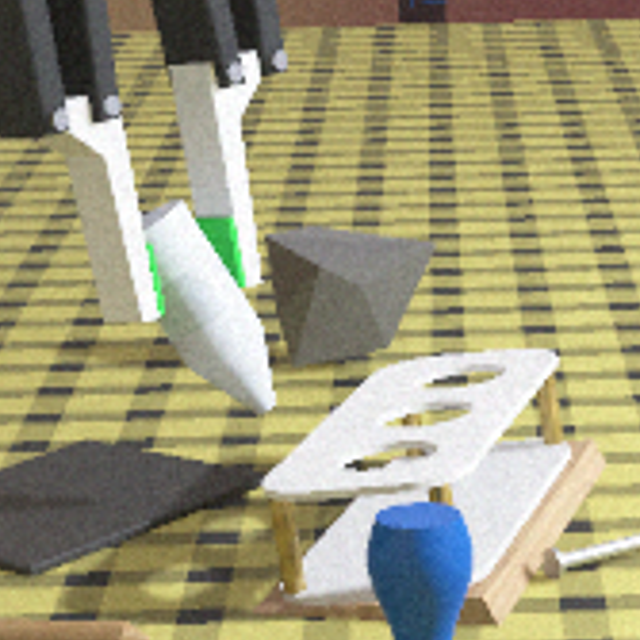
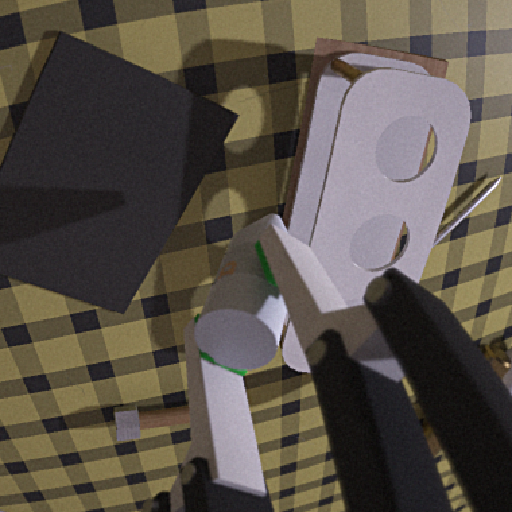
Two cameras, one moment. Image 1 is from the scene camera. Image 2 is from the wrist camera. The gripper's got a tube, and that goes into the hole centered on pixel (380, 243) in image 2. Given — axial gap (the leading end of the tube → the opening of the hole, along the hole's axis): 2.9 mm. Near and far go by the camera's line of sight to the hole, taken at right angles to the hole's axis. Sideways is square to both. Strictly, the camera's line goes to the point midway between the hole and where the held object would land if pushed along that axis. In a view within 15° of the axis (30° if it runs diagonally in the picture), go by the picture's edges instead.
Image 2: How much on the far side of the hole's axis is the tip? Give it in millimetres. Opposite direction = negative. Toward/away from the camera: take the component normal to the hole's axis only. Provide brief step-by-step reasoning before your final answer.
Image 2: tip at (273, 220), hole at (380, 243)
Image 1: tip at (266, 408), hole at (425, 414)
Let g be the gap along the axis, d the offset away from image 2's camera, and s the offset to the right in image 2
s ≈ -25.4 mm
In image 2 it looks -25.5 mm out along the axis: 0.63 g + 0.77 d + 0.08 s = -25.5
In image 1 it looks 7.1 mm out along the axis: 0.97 g - 0.21 d + 0.1 s = 7.1
Solving: g = 2.8 mm, d = -32.8 mm
Answer: -32.8
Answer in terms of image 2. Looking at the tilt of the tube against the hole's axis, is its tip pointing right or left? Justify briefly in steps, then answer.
Tip at (273, 220)
50 mm back along its center line: (237, 334)
If it were straight, that would be at (320, 322)
The difference has a component of 76.8 px left
At about 4.22 px/mm, that's 76.8 / 4.22 = 18.2 mm
Its rear end leans asin(18.2 / 50) = 21° that way, so its tip points right
Answer: right
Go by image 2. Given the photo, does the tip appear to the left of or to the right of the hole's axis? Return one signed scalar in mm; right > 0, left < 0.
-25.4
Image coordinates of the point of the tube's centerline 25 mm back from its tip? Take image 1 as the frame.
(208, 321)
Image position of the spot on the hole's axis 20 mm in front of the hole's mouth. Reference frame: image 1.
(412, 330)
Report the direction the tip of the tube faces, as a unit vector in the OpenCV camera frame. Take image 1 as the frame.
[0.51, 0.80, 0.32]
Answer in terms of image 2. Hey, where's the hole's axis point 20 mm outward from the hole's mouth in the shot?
(403, 276)
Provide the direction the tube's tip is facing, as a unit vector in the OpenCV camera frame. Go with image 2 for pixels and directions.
[0.34, -0.55, 0.76]
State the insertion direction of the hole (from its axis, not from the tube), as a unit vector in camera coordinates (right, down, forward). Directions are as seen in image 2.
[-0.03, -0.48, 0.88]
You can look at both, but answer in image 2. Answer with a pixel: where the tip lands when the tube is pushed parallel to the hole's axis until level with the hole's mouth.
(271, 216)
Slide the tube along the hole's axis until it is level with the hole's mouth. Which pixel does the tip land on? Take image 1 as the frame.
(268, 420)
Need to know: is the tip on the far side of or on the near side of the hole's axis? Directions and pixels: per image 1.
far side
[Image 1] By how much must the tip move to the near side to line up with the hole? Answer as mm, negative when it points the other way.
19.7
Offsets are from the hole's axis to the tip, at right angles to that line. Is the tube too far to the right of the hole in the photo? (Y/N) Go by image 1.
N
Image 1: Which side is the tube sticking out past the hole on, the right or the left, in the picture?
left
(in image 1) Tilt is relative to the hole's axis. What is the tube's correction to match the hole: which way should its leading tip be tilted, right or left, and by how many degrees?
Left, 23 degrees
